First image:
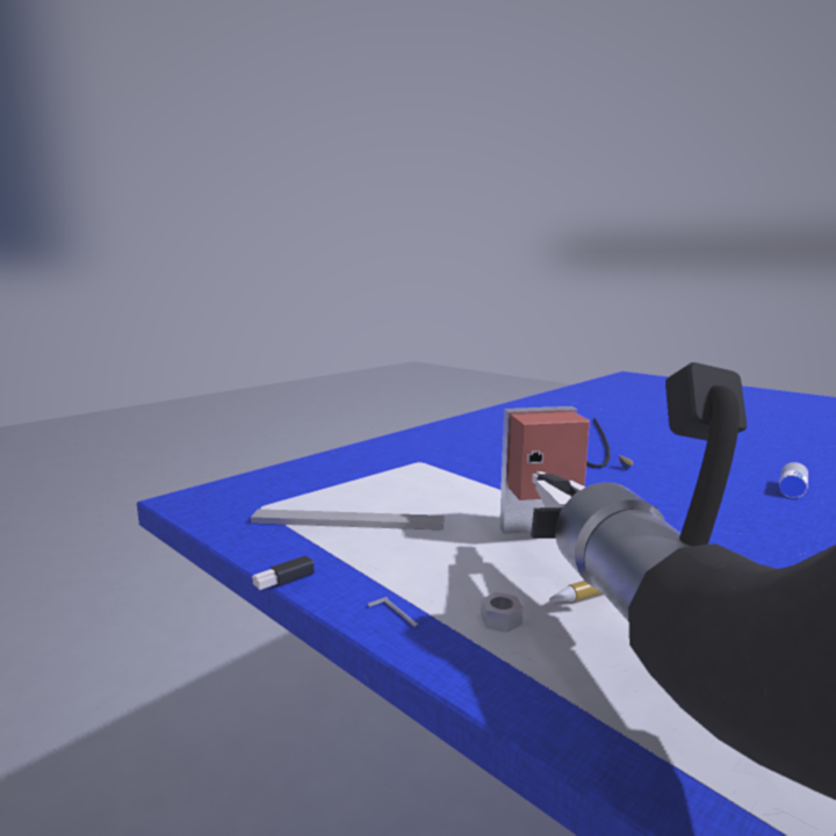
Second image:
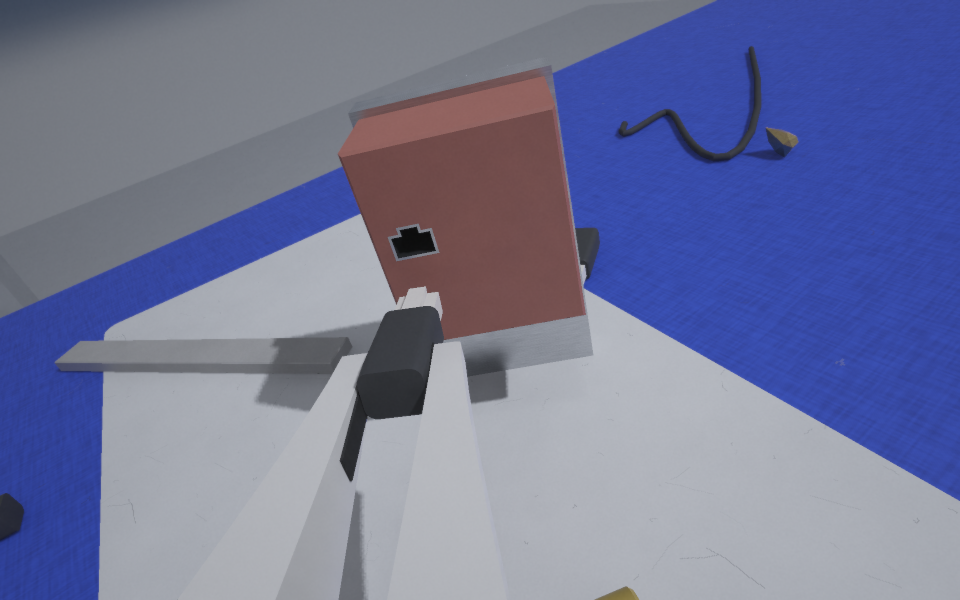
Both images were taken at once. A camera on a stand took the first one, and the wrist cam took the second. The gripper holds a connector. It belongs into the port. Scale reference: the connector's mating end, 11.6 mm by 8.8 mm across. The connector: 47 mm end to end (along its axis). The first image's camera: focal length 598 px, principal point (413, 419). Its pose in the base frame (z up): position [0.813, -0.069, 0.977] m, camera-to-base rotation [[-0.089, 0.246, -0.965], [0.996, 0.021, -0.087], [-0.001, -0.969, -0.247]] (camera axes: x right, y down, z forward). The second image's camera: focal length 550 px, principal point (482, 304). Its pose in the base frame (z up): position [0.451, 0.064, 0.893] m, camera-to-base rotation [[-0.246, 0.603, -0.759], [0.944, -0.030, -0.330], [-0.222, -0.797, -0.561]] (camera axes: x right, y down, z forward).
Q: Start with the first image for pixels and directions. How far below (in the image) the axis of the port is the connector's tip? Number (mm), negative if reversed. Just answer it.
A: 14
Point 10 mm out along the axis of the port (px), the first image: (539, 462)
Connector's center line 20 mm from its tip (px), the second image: (411, 336)
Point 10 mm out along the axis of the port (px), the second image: (410, 262)
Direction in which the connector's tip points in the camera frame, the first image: [-0.17, -0.07, 0.98]
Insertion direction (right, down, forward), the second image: [0.00, -0.58, 0.82]
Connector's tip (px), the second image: (421, 304)
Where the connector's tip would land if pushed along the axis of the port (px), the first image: (533, 473)
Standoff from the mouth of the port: 11 mm

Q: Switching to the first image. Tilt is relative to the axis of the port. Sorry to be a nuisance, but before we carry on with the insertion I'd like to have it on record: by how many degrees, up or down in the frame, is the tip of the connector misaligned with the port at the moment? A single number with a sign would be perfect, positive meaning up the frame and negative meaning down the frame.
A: -10°

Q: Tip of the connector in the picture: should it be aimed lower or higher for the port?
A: higher
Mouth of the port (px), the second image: (413, 244)

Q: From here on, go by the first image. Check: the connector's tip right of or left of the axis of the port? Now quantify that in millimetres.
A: 1 mm left
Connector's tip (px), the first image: (538, 478)
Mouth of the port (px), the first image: (535, 458)

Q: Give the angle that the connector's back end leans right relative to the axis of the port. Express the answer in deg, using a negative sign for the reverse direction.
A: 0

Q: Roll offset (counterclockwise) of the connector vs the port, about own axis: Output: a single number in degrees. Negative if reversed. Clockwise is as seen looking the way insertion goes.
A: -3

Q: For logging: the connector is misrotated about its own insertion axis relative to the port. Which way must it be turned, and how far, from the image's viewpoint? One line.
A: counterclockwise 3 degrees
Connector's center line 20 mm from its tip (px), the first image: (548, 482)
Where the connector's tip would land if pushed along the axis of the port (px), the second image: (424, 283)
